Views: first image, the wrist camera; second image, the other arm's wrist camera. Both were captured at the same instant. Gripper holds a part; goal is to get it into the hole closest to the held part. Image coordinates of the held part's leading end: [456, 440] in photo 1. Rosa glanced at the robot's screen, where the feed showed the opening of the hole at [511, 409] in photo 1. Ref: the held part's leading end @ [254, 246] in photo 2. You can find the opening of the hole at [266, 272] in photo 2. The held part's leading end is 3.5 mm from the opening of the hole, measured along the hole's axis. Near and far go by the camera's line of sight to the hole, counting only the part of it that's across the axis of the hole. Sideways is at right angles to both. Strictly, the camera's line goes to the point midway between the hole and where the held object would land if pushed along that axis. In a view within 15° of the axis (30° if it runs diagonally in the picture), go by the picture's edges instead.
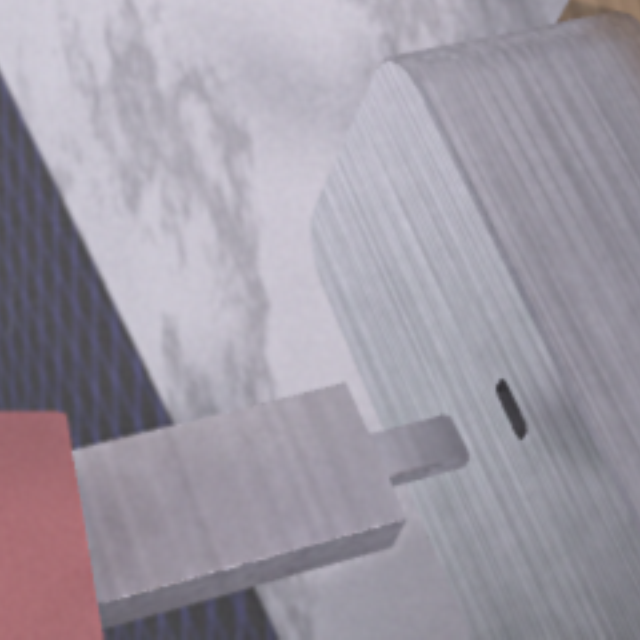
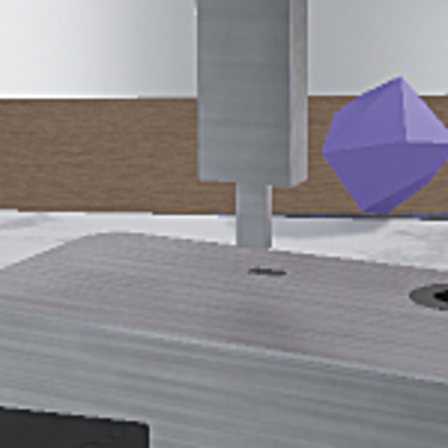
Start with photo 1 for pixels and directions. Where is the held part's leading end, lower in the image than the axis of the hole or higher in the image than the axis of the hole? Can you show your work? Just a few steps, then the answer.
Tip at [456, 440], hole at [511, 409]
Gap along the axis ≈ 3.5 mm
Pushed straight in, it lands at [499, 428]
Its miss has a component of 16.0 px toward the bottom of the picture
Scale that way ≈ 15.33 px/mm
Offset = 16.0 / 15.33 = 1.0 mm
So: Lower
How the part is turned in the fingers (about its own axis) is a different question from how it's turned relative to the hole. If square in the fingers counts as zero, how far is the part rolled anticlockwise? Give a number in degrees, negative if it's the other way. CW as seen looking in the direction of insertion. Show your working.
Across its tip, its midline runs from [445, 416] to [468, 463]
Square in the fingers, that would run from [444, 422] to [469, 458]
So it's rolled about 19° clockwise
So: -19
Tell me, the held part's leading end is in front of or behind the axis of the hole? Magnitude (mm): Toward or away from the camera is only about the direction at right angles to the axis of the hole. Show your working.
Photo 1: tip at [456, 440], hole at [511, 409]
Photo 2: tip at [254, 246], hole at [266, 272]
Let g be the gap along the axis, d the offset away from photo 1's camera, and s the offset downward in photo 1
s ≈ 1.0 mm
In photo 1 it looks 4.4 mm out along the axis: 0.9 g + 0.44 d = 4.4
In photo 2 it looks -1.3 mm across the axis (right is positive): -0.7 d + 0.71 s = -1.3
Solving: g = 3.5 mm, d = 2.9 mm
So: 2.9 mm behind
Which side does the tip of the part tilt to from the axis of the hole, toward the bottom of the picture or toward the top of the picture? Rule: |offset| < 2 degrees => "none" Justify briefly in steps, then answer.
Tip at [456, 440]
20 mm back along its center line: [198, 508]
If it were straight, that would be at [198, 508]
The difference has a component of 0.0 px toward the bottom of the picture
At about 16.0 px/mm, that's 0.0 / 16.0 = 0.0 mm
Its tail end leans asin(0.0 / 20) = 0° that way
So: none
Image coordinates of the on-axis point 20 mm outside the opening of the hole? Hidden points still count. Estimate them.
[253, 477]
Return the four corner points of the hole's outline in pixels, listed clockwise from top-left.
[503, 374], [529, 430], [519, 443], [493, 388]
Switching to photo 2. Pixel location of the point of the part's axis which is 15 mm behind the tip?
[252, 101]
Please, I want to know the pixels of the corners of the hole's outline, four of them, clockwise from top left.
[244, 272], [254, 267], [289, 271], [279, 277]
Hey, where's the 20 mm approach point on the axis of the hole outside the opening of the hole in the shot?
[265, 82]
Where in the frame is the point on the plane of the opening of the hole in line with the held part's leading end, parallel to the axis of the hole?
[254, 279]
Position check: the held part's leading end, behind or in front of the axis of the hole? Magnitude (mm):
2.8 mm in front
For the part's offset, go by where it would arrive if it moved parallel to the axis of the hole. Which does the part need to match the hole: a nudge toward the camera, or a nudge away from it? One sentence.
It needs a nudge away from the camera.
